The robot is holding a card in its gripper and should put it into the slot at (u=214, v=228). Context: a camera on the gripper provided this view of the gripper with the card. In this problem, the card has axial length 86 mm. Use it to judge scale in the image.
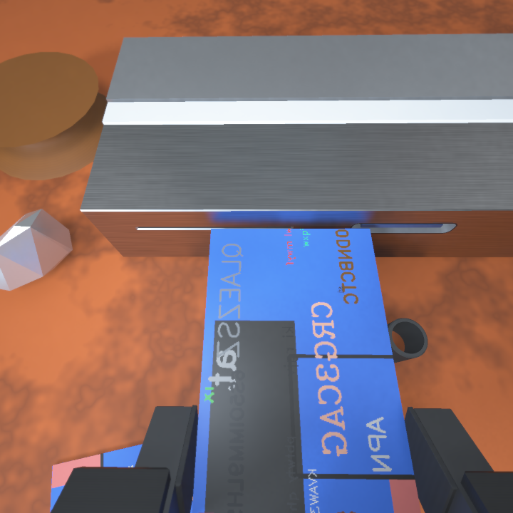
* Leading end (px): [289, 228]

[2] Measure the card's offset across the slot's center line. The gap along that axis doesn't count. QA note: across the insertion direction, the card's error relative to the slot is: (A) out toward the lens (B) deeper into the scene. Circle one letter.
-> A

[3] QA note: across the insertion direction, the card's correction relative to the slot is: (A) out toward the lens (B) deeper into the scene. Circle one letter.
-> B
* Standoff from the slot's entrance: 1.5 mm
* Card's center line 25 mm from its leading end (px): [293, 299]
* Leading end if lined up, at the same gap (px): [213, 232]

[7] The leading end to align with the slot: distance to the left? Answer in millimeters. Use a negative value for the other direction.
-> +26.3
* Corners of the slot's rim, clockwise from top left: [139, 227], [288, 227], [288, 229], [140, 229]
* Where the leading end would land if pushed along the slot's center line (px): [289, 225]

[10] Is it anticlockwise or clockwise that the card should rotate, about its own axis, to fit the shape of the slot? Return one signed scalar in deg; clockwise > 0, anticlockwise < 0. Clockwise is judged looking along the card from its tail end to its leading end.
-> 0

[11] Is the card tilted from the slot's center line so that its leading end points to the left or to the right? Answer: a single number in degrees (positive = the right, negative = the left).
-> 0
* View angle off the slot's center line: 61°
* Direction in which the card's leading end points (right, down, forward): [0.01, -0.91, 0.42]

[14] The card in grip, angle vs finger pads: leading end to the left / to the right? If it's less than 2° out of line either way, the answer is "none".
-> none
